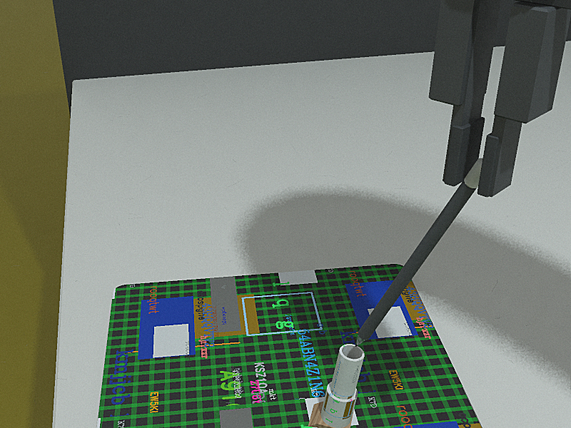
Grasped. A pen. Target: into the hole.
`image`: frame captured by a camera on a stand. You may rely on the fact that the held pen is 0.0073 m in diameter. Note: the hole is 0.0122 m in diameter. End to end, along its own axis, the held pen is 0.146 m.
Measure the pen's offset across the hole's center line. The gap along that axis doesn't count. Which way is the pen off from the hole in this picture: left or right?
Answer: right
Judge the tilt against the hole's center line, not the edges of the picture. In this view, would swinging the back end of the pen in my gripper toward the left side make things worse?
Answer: No
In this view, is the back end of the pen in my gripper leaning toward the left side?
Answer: No
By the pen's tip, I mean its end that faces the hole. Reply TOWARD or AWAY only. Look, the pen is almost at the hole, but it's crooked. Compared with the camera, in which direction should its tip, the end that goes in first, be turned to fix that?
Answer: TOWARD
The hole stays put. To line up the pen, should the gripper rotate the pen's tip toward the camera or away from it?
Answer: Rotate the tip 8° toward the camera.
